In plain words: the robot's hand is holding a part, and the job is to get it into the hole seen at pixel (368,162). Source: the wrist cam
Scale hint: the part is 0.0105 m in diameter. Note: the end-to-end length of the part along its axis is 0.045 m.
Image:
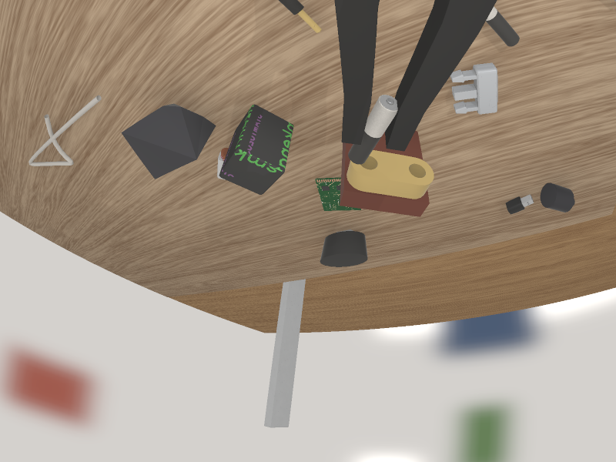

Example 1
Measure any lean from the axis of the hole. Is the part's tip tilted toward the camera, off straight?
No.

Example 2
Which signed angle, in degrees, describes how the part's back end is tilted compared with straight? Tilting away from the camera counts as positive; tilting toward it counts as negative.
-4°

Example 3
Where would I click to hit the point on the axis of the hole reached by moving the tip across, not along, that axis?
[373, 149]

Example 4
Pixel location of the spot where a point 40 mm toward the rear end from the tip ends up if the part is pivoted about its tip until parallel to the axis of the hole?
[373, 99]

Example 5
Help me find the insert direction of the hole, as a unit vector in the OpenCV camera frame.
[-0.07, 0.48, 0.87]

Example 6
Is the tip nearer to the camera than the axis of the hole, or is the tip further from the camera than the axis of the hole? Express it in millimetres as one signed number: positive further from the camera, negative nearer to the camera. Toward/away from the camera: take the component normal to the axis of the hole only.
-10

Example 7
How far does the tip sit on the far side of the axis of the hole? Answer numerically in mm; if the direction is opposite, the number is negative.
-10

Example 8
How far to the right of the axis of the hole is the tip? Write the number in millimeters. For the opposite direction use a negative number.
-7

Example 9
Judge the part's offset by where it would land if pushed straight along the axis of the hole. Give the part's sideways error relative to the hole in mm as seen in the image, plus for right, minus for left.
-7 mm

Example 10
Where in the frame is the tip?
[356, 156]

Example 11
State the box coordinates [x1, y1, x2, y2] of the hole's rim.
[359, 155, 377, 169]

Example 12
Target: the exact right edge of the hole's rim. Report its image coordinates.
[377, 165]

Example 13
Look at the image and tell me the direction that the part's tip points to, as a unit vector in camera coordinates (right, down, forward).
[-0.21, 0.37, 0.91]

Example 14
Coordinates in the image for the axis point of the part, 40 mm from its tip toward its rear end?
[386, 108]
